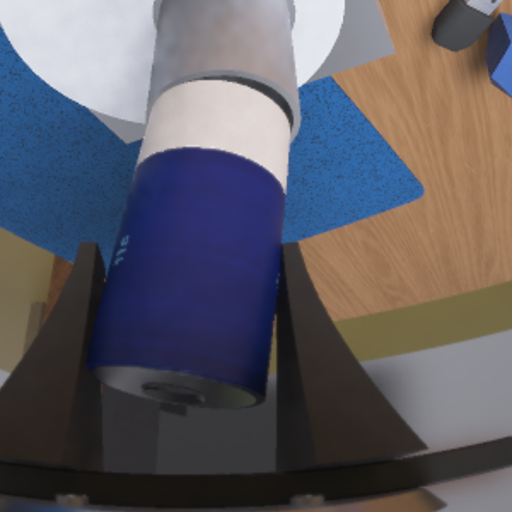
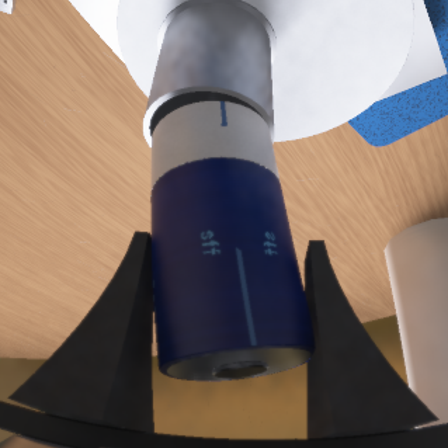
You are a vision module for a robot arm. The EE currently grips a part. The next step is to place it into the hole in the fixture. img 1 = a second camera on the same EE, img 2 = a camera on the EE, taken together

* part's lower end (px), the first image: (219, 127)
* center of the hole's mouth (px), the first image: (223, 123)
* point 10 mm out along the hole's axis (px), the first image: (222, 158)
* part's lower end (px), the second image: (211, 142)
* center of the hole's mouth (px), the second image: (208, 135)
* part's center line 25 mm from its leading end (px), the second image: (219, 221)
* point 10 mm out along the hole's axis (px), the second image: (206, 163)
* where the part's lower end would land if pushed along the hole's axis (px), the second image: (211, 137)
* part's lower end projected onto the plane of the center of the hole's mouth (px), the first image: (219, 121)
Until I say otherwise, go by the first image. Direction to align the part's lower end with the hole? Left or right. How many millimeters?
0.8 mm right
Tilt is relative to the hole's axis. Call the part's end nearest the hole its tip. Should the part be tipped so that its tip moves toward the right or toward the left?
Its tip should move toward the left.
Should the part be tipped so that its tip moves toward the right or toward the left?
Its tip should move toward the left.
